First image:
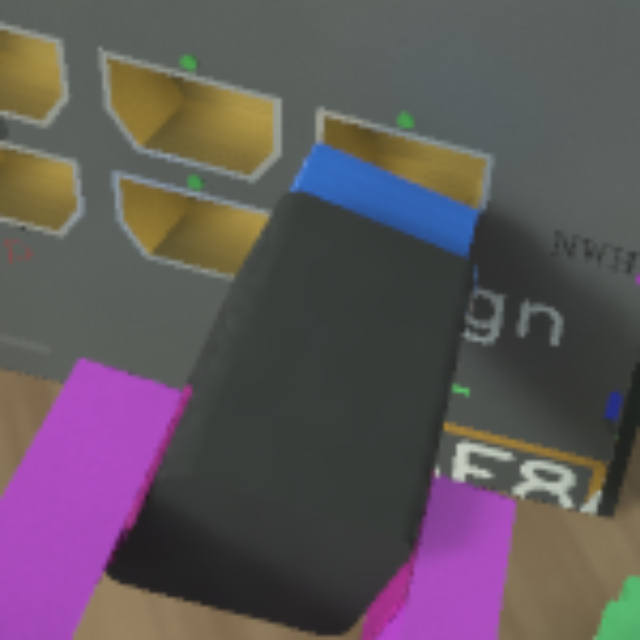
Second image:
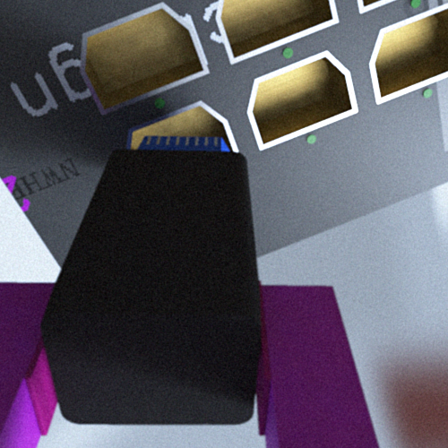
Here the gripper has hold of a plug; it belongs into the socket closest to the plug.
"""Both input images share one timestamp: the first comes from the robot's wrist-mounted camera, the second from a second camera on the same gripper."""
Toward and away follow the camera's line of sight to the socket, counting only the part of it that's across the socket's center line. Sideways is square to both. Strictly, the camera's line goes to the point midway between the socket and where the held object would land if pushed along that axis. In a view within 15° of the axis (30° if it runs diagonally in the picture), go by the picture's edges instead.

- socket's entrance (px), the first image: x=402, y=177
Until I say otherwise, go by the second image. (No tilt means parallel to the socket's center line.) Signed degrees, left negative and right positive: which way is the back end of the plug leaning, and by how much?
-10°
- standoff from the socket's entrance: 0.008 m
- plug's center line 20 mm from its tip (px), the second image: x=175, y=224
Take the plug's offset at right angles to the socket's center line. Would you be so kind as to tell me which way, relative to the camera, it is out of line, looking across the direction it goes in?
Away from the camera
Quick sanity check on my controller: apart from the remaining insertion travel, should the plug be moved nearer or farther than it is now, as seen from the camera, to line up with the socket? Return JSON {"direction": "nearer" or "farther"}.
{"direction": "nearer"}
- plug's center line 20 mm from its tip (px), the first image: x=338, y=328
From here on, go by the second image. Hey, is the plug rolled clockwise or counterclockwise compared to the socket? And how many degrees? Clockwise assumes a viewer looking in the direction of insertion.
20° clockwise
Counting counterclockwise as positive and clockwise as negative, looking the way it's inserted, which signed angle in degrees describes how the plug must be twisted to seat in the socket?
20°
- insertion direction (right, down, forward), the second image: [-0.19, -0.46, 0.87]
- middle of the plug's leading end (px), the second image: x=184, y=166
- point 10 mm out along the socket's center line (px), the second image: x=183, y=166
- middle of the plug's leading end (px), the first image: x=378, y=209
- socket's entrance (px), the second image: x=178, y=147
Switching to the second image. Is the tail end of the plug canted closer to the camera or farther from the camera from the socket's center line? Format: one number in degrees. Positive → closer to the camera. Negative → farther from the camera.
-2
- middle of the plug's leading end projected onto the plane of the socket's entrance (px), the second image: x=180, y=151
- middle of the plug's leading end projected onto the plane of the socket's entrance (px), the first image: x=403, y=171
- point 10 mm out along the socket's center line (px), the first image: x=371, y=225
